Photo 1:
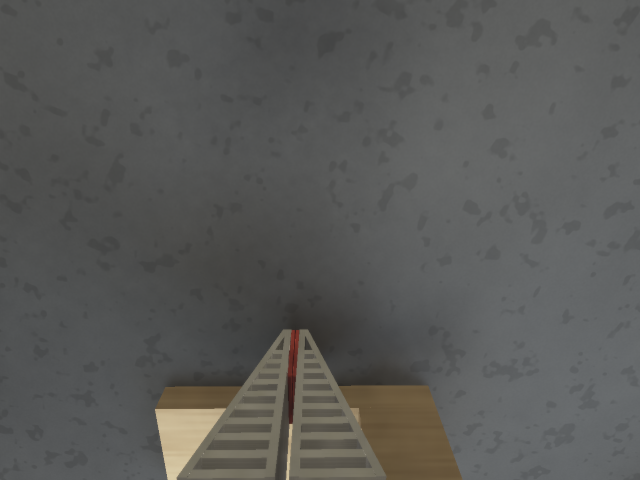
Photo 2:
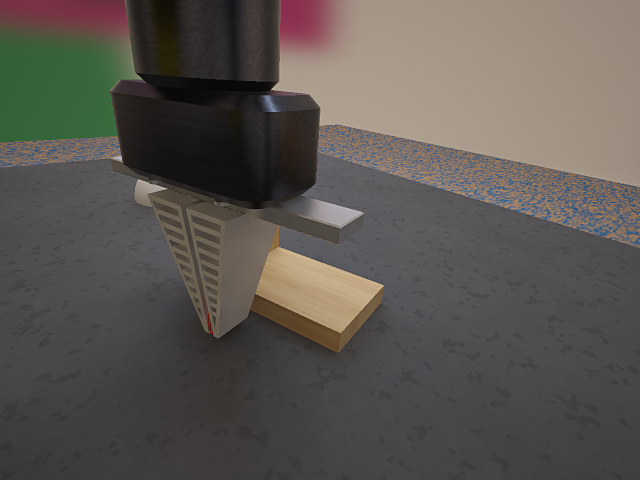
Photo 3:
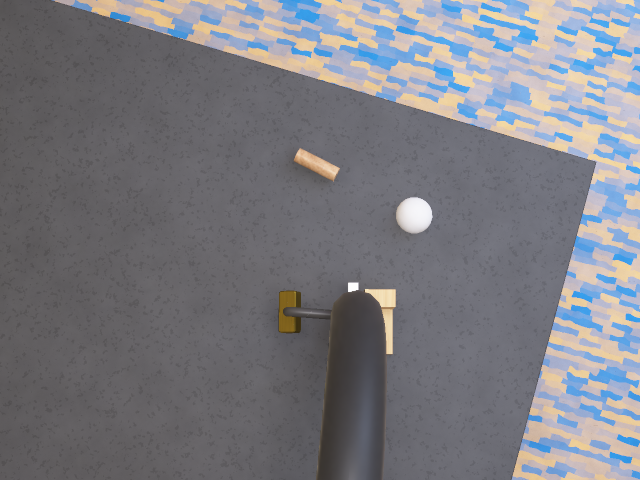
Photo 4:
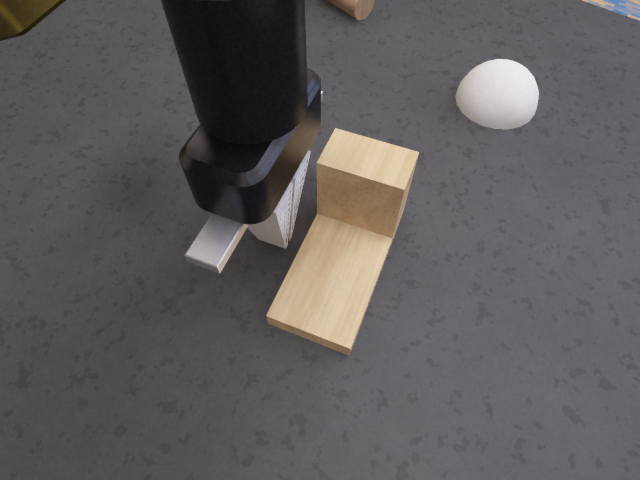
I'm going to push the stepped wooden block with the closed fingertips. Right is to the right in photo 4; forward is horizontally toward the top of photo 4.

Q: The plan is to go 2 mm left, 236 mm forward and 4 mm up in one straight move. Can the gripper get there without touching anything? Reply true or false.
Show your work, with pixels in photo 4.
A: Path of the gripper's tip: (274, 238) to (286, 4)
Height above the table: 4 mm to 8 mm
Nothing is in the way.
Answer: true
